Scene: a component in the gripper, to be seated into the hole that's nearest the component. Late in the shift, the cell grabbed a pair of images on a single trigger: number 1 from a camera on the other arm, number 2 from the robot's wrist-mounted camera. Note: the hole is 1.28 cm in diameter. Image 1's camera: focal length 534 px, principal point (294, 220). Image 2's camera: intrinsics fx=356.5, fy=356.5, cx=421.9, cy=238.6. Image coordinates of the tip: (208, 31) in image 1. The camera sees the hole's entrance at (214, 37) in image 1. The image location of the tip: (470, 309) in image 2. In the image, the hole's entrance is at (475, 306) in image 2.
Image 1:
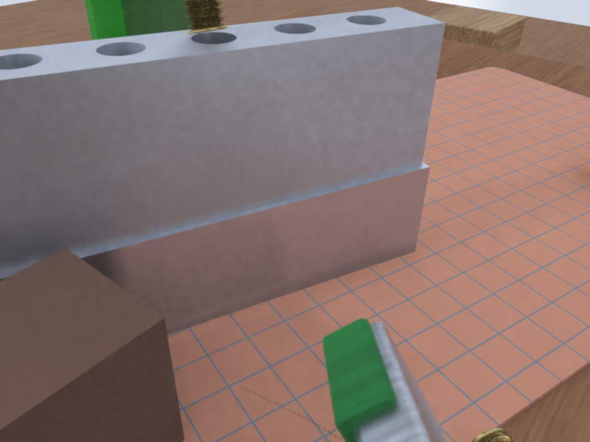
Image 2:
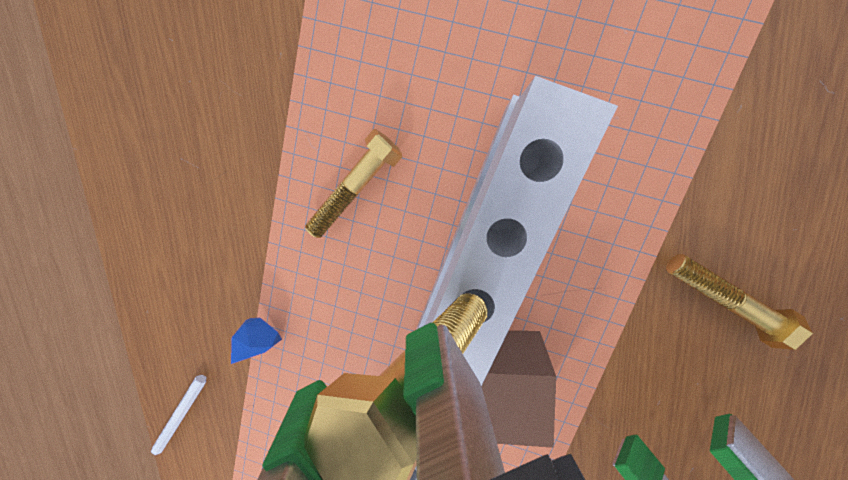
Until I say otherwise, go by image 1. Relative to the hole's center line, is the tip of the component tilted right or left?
Right

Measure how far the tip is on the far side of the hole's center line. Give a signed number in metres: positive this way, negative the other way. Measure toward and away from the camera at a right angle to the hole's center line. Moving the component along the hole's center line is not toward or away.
+0.001

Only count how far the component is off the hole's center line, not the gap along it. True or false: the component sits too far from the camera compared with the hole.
True

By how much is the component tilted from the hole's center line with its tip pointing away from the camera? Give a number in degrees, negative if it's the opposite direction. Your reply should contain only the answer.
-14

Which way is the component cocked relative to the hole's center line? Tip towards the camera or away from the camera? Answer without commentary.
Towards

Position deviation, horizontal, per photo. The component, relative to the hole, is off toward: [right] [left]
Left

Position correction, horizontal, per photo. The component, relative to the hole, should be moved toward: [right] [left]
Right
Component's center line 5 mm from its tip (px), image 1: (204, 12)
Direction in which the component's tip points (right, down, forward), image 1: [0.14, 0.92, 0.36]
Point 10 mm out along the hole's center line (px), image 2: (475, 319)
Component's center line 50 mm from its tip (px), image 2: (403, 390)
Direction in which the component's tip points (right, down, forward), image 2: [0.40, -0.16, 0.90]
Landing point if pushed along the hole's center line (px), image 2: (470, 307)
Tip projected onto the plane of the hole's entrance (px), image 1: (208, 37)
